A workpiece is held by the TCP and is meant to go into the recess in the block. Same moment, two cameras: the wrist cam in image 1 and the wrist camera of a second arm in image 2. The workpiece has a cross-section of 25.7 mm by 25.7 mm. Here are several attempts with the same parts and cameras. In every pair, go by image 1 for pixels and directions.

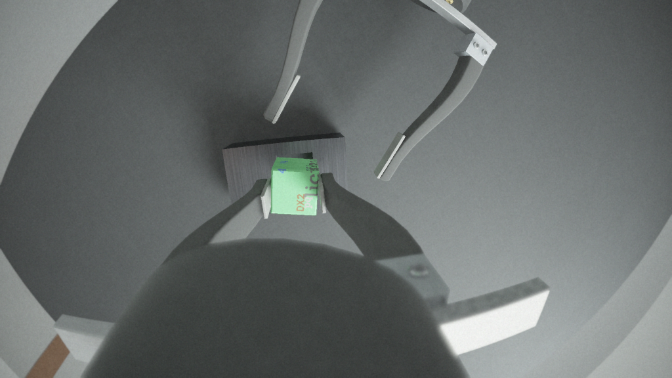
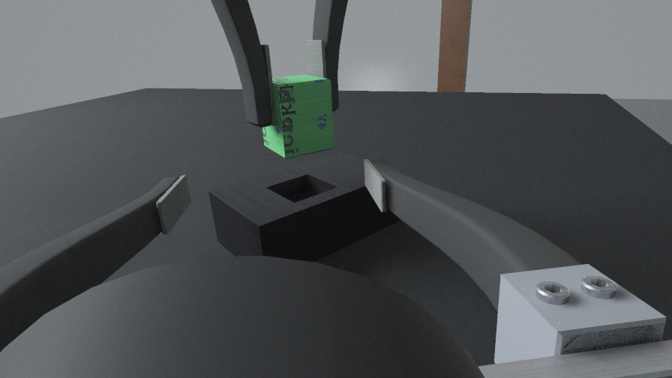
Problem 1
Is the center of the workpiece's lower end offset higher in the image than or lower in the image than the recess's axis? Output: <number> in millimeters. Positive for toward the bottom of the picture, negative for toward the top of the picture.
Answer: -2.0
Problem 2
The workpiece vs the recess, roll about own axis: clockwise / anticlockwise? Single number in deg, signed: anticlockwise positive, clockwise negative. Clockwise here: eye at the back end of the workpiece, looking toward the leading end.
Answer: -9
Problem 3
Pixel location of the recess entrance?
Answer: (295, 172)
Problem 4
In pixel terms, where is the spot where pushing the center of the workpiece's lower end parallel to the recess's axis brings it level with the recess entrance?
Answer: (296, 169)

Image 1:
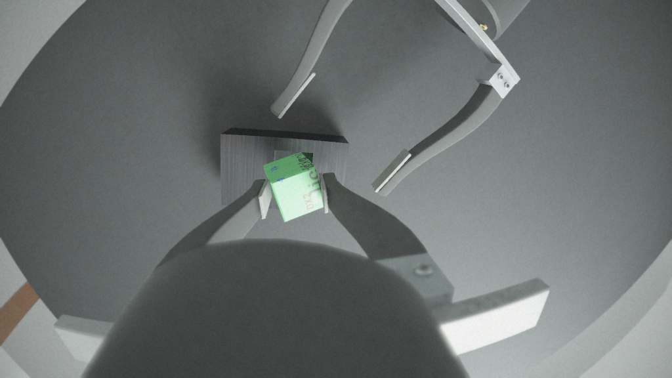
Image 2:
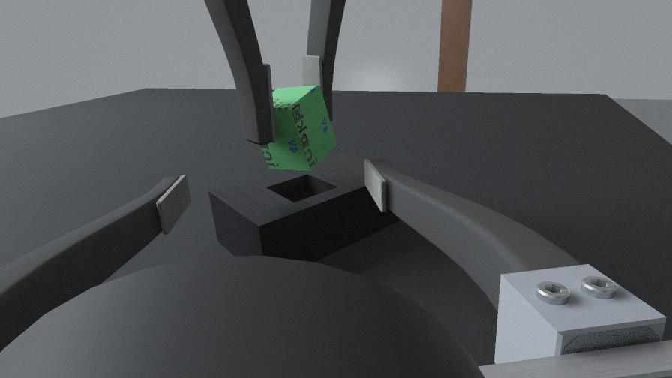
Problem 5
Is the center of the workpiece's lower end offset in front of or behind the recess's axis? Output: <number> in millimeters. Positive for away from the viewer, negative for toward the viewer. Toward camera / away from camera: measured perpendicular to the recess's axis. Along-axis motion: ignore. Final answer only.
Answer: -0.1
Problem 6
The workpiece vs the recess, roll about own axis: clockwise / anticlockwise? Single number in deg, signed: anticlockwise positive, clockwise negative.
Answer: 20
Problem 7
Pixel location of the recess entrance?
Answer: (292, 170)
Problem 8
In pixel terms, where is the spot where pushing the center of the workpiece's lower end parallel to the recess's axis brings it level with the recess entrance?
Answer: (288, 169)

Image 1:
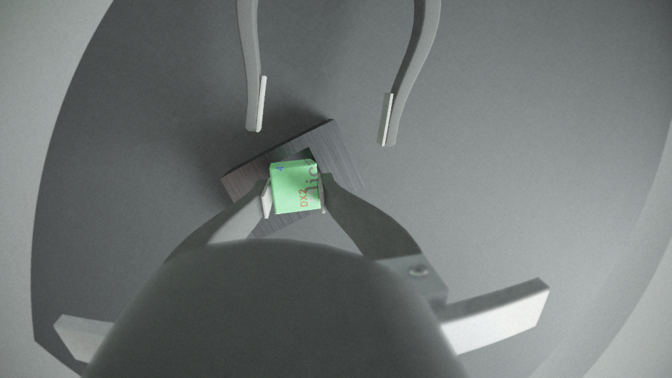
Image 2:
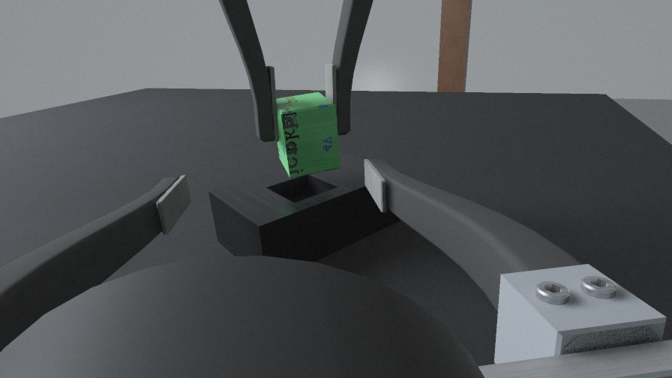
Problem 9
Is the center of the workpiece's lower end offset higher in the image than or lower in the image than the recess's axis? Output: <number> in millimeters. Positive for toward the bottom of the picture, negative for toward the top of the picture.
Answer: 2.6
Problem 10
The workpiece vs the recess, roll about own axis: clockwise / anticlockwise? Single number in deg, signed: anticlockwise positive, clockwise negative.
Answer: -21
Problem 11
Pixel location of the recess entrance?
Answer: (299, 172)
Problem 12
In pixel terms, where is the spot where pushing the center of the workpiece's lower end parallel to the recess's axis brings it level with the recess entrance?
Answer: (292, 176)

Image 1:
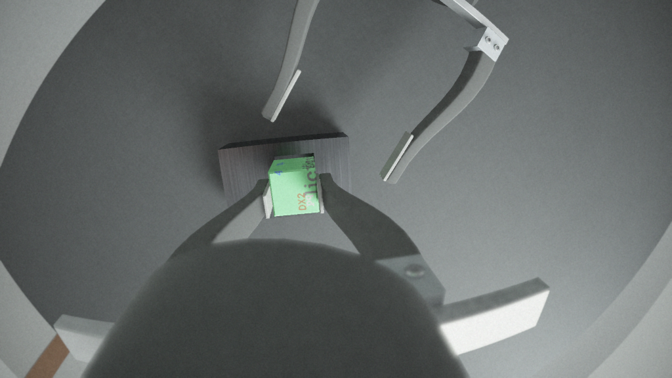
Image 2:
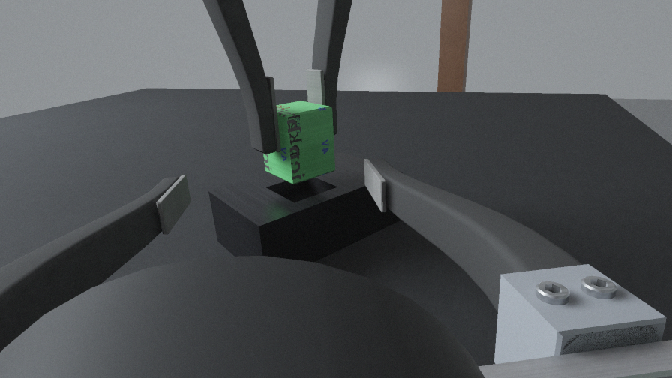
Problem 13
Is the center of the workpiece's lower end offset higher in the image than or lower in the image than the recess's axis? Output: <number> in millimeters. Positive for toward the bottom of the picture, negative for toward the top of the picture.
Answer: 0.0
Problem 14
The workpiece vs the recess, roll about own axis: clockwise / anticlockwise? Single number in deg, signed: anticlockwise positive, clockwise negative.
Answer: 0
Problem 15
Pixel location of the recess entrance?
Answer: (295, 173)
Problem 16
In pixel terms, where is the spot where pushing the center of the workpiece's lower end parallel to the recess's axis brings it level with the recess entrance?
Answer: (295, 173)

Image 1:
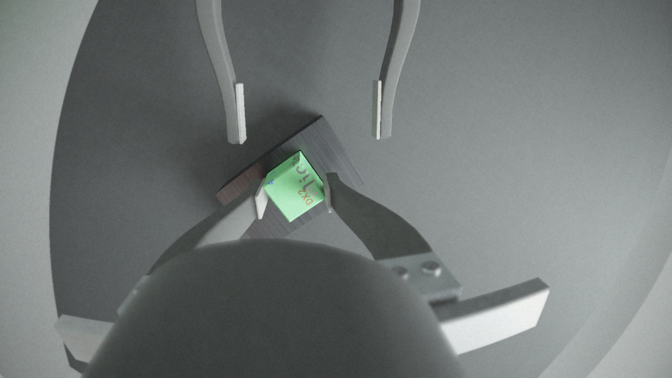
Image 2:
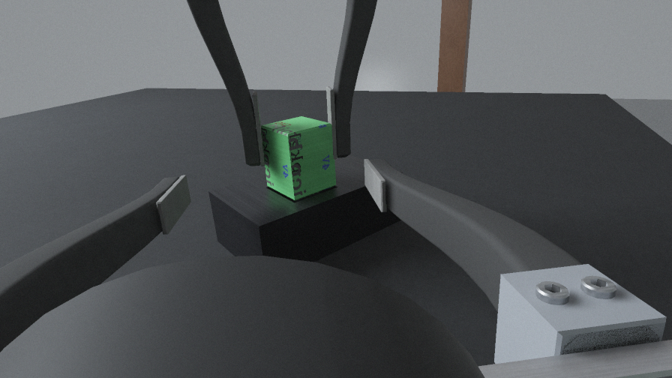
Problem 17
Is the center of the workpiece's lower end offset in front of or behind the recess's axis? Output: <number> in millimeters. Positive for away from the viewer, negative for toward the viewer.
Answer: 0.0
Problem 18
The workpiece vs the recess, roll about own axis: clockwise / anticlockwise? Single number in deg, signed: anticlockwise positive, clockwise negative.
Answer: 0
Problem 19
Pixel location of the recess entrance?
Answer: (295, 177)
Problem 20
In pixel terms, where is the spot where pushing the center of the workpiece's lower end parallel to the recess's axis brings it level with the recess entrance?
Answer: (295, 177)

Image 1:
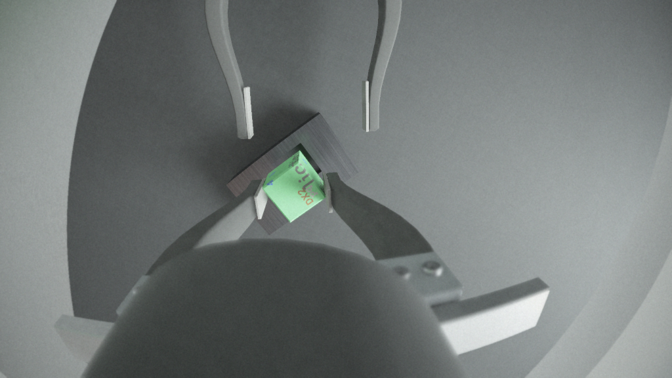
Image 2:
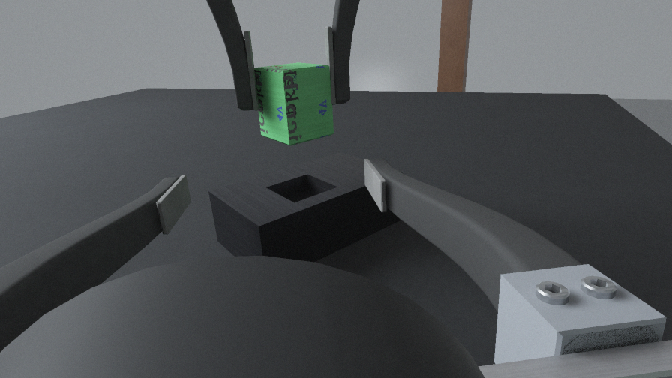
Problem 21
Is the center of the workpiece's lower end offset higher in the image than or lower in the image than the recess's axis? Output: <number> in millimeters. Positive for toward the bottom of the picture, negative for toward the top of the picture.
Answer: 0.0
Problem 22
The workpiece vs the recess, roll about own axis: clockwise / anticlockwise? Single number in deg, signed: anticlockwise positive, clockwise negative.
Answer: 0
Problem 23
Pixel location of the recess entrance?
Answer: (296, 167)
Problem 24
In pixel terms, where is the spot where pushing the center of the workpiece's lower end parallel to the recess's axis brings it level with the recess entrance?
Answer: (296, 167)
